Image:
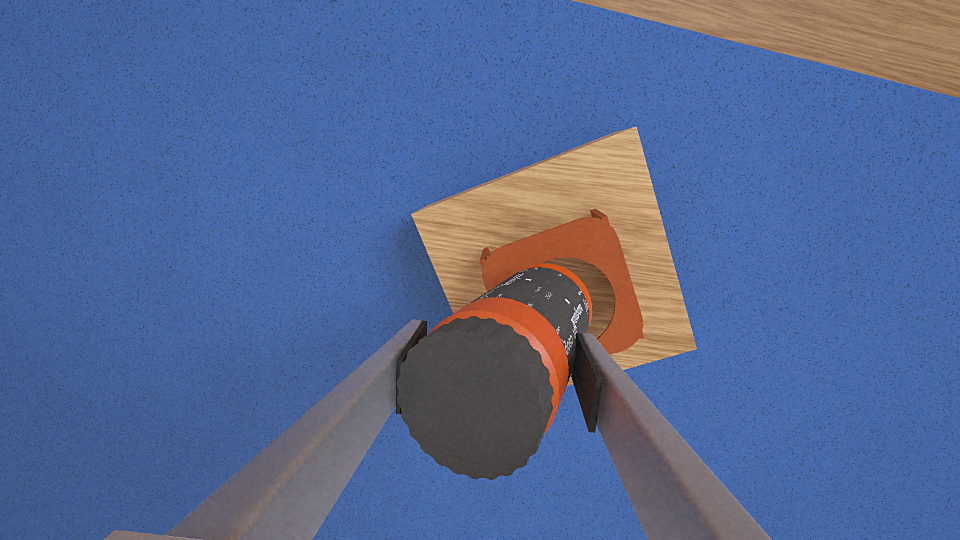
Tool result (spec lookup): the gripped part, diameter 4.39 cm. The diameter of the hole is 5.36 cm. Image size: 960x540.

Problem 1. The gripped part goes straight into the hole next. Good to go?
Not yet. Tilt the gripped part's back end 15° right and 10° away from the camera, pivoting on its leading end. Shift the gripped part 9 mm right and 9 mm away from the camera. Then slide it straight in.
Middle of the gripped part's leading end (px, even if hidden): (546, 306)
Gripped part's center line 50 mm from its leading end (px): (518, 341)
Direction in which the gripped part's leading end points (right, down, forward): [0.37, -0.18, 0.91]
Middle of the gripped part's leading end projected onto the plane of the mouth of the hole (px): (543, 295)
